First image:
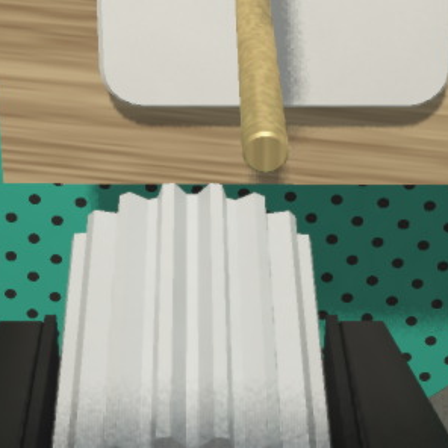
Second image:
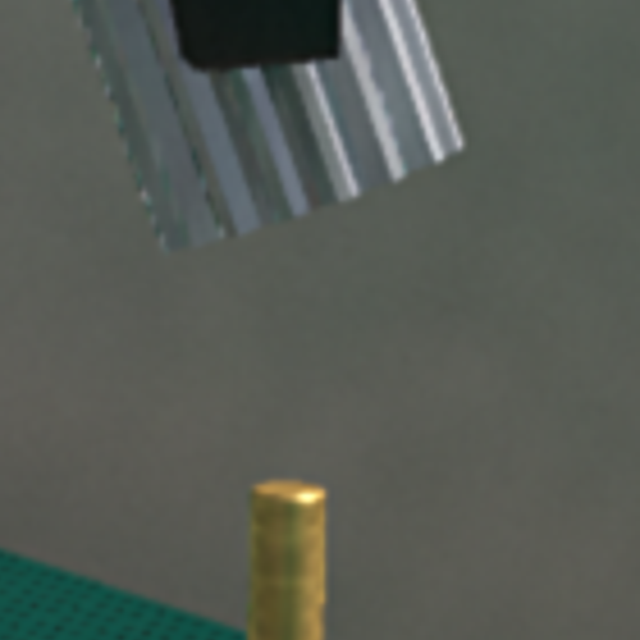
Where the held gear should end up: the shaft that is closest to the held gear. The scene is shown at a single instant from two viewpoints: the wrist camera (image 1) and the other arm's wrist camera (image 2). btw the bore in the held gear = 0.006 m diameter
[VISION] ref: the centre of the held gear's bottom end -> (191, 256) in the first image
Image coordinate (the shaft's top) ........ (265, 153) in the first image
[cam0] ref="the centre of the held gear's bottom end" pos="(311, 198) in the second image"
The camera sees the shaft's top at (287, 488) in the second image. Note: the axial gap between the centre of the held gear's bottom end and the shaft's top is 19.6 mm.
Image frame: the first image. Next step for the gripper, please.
Swing the held gear's back end 20 deg closer to the camera, pivoting on its leading end. Shift the held gear 0.79 cm right and 0.12 cm farther from the camera. Then slide it straight on.
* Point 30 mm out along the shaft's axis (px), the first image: (282, 344)
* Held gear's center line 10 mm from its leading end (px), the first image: (191, 359)
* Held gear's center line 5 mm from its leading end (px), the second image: (288, 132)
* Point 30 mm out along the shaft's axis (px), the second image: (294, 54)
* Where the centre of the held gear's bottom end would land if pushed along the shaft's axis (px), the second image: (306, 468)
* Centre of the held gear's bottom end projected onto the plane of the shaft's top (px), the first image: (194, 145)
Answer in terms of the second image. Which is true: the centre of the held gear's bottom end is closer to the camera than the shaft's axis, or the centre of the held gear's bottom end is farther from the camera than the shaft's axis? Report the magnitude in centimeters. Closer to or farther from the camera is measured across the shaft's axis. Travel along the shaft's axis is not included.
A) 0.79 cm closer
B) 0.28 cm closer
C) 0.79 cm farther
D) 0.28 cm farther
C
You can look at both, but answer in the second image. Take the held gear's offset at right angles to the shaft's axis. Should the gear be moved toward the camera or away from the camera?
toward the camera
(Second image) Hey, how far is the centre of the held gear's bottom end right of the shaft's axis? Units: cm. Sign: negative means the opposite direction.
+0.13
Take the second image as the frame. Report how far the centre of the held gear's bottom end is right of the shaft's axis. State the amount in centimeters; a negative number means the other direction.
+0.13
